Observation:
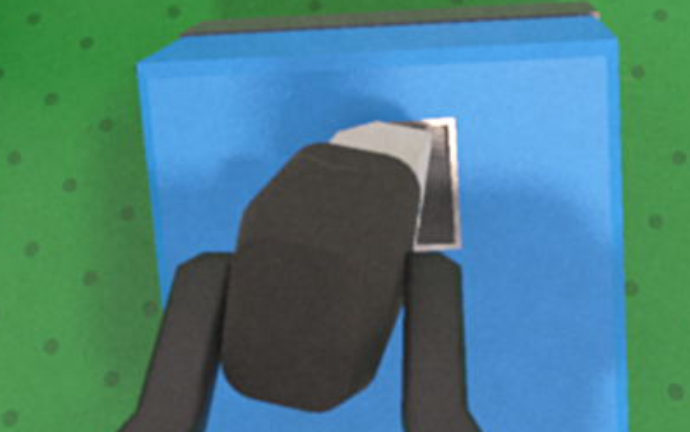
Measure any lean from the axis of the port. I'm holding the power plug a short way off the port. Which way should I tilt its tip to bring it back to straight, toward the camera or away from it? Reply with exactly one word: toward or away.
away
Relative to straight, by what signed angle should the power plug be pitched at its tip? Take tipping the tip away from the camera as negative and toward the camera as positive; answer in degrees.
-3°
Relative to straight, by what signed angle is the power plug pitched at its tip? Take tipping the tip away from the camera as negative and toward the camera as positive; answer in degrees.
+3°
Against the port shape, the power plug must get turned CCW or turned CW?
CCW
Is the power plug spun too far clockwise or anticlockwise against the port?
clockwise
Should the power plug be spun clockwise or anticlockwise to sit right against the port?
anticlockwise
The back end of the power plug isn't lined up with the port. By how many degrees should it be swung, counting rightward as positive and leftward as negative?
+6°
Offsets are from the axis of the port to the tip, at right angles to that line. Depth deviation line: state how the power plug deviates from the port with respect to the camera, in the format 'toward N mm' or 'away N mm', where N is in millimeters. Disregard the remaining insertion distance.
toward 0.9 mm
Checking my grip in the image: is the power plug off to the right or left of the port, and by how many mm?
Left, 3.5 mm
